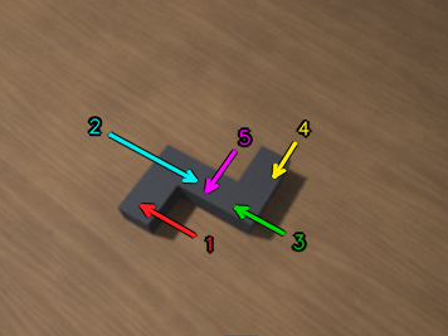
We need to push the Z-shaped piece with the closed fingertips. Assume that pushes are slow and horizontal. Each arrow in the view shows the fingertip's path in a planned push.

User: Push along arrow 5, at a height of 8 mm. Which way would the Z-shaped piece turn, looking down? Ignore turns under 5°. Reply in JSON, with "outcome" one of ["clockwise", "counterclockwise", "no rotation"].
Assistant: {"outcome": "no rotation"}
